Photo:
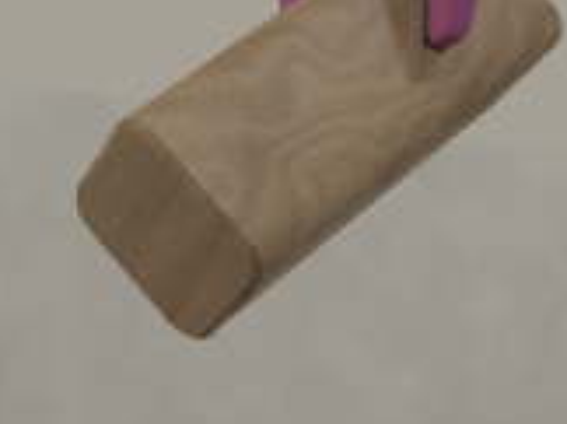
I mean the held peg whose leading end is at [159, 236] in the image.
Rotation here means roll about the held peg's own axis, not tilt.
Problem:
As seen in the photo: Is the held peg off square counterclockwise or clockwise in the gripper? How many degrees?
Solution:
10.8° counterclockwise
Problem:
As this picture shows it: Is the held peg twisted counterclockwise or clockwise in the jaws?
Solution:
Counterclockwise
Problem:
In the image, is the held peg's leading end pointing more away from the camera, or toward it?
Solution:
Toward
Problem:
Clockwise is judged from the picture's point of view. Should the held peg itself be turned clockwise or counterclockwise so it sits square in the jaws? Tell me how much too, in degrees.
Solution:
10.8° clockwise
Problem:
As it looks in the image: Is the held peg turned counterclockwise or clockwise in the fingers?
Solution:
Counterclockwise
